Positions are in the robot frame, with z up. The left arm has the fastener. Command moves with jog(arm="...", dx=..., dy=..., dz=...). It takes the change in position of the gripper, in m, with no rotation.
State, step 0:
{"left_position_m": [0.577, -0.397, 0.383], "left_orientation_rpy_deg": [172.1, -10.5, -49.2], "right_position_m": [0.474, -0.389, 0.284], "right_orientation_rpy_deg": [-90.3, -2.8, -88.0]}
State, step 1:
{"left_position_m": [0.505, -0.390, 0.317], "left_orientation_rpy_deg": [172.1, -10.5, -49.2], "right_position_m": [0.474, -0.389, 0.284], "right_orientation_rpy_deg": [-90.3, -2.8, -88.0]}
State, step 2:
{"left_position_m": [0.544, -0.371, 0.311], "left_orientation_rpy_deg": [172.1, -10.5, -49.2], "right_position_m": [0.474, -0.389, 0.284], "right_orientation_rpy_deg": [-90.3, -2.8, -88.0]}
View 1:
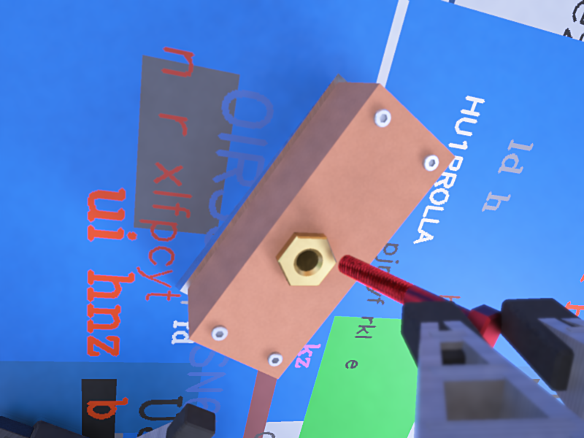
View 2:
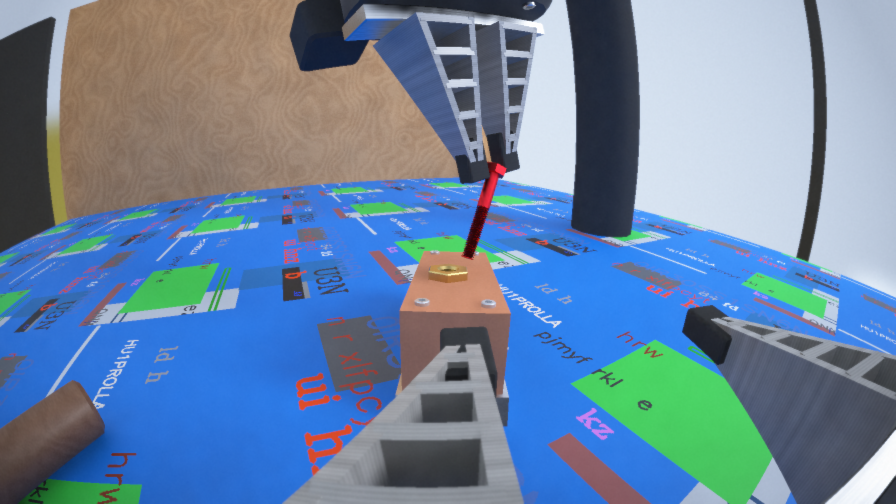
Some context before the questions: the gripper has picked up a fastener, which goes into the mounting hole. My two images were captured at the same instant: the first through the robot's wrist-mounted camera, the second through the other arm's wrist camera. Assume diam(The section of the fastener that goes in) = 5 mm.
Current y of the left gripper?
-0.371

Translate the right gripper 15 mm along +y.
jog(arm="right", dx=0.000, dy=0.015, dz=0.000)
